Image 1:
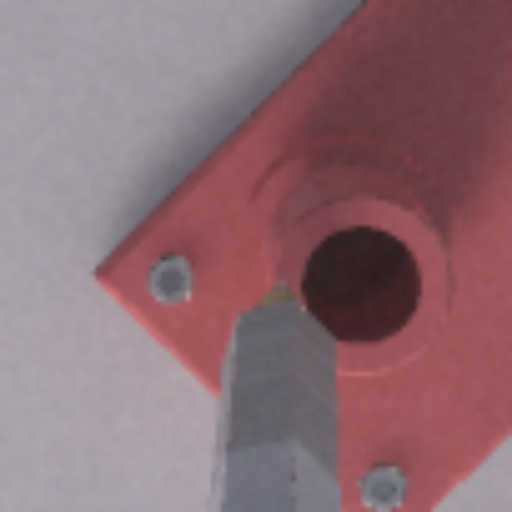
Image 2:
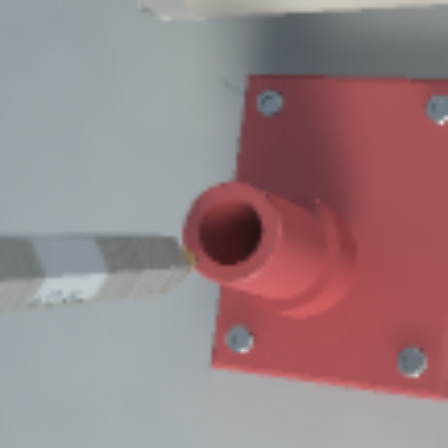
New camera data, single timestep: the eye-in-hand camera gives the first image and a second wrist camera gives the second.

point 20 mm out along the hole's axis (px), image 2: (177, 211)

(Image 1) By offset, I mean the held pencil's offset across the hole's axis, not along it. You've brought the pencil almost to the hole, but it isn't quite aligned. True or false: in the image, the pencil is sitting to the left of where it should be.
True

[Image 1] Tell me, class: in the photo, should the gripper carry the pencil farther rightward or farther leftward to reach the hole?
It should carry it farther rightward.

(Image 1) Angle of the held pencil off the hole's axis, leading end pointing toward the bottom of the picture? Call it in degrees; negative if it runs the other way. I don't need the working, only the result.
-9
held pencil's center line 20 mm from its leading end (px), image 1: (278, 366)
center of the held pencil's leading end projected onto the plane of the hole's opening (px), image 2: (196, 261)
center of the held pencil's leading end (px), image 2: (196, 261)
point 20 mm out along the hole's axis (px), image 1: (376, 325)
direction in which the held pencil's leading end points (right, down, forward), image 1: [-0.02, -0.33, 0.94]
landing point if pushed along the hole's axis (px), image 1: (281, 287)
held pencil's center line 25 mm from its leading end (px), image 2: (137, 264)

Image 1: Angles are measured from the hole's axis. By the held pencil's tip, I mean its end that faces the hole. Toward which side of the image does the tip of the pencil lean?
Right

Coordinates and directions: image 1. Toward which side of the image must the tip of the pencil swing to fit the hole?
Left
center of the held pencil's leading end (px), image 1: (281, 287)
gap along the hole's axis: 0.2 mm
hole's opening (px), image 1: (361, 285)
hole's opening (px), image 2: (230, 231)

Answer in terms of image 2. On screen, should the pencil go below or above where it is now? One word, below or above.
above
